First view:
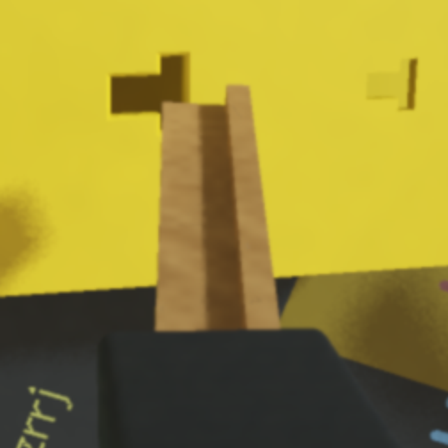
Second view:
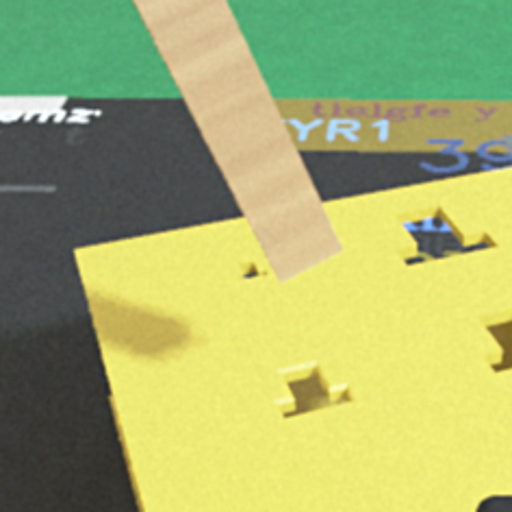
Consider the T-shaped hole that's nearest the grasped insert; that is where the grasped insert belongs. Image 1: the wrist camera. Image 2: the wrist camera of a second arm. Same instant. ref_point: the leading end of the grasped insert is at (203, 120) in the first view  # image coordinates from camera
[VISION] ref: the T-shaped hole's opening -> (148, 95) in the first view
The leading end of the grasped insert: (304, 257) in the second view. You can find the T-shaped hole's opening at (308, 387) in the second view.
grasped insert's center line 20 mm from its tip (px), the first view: (207, 196)
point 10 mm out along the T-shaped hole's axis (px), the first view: (163, 105)
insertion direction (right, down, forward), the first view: [-0.15, -0.23, 0.96]
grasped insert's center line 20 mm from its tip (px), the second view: (251, 150)
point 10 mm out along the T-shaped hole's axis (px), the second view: (304, 343)
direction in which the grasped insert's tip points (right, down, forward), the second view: [0.36, 0.79, 0.49]
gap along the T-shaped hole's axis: 28.8 mm
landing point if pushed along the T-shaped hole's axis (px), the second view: (315, 389)
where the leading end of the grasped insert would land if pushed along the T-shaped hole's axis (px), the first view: (156, 89)
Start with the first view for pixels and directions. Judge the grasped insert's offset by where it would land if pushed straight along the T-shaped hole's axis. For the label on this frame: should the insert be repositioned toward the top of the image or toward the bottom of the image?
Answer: Bottom
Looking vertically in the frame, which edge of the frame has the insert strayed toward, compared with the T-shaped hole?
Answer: The top edge
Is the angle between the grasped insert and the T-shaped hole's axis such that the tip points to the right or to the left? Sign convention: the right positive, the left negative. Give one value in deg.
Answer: 14
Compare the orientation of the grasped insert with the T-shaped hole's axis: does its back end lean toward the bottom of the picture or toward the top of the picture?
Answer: down
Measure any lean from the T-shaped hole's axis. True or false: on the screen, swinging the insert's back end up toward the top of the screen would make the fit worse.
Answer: False
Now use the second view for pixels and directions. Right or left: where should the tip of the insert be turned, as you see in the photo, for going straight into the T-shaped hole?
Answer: left
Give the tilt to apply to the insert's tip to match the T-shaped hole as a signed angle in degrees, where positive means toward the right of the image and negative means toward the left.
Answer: -21°
